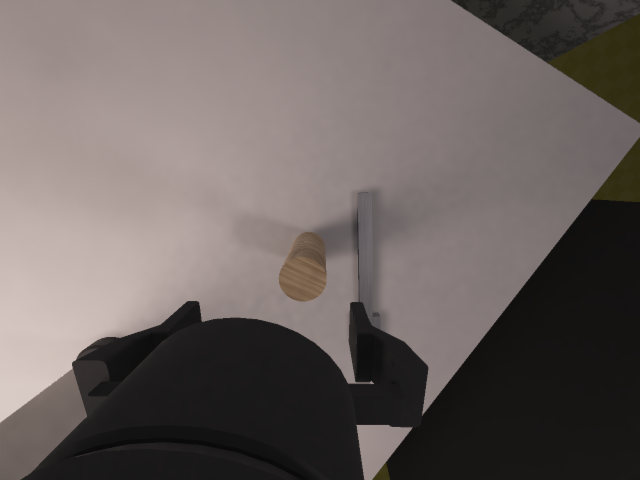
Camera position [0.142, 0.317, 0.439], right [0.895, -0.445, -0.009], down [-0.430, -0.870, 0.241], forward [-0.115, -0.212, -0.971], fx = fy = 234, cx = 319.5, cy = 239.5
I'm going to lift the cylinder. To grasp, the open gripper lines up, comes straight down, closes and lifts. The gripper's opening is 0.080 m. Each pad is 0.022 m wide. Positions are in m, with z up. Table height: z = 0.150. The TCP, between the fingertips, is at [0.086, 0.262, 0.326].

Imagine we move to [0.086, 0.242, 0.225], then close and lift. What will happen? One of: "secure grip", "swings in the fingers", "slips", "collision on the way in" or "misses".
secure grip
